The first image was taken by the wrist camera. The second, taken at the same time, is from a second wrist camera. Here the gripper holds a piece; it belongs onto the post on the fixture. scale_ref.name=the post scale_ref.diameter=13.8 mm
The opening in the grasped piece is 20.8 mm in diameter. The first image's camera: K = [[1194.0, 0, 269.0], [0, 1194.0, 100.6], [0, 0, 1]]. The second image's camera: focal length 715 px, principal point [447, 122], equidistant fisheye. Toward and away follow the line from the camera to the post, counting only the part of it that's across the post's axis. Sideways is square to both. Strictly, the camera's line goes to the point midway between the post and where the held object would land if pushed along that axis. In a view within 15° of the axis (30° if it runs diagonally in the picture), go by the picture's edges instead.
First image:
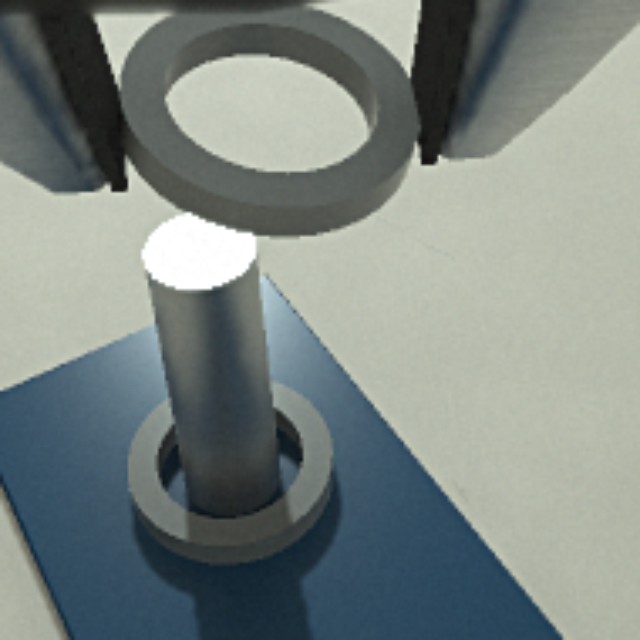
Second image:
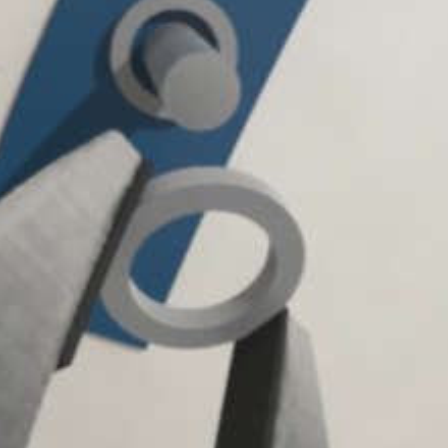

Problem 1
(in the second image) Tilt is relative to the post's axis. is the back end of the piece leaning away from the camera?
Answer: yes
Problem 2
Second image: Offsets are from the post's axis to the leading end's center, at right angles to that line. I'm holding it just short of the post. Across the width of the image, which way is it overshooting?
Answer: To the left.
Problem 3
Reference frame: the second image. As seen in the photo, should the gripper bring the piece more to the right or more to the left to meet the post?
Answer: It should bring it more to the right.
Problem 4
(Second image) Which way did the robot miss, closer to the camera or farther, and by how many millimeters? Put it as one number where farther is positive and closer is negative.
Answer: +12.7 mm
